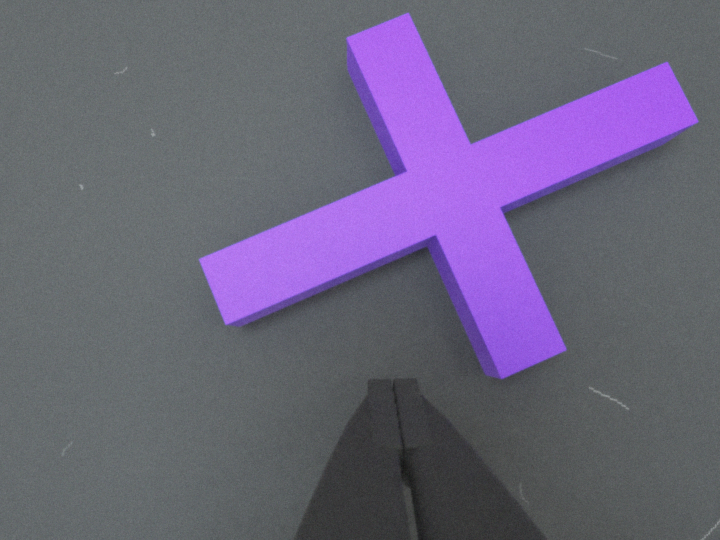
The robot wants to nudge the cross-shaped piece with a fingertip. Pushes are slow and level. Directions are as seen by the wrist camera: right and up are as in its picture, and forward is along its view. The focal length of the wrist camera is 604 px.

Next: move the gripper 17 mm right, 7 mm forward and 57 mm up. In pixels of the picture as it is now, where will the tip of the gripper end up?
[450, 183]

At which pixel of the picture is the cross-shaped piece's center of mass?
[447, 197]

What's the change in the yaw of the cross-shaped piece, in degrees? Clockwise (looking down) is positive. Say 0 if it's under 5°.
0

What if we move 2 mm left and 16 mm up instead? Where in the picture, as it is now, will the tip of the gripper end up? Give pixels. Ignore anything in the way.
[383, 336]

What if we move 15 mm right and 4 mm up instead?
[448, 381]

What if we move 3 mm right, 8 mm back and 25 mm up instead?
[404, 304]

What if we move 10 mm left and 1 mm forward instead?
[355, 395]
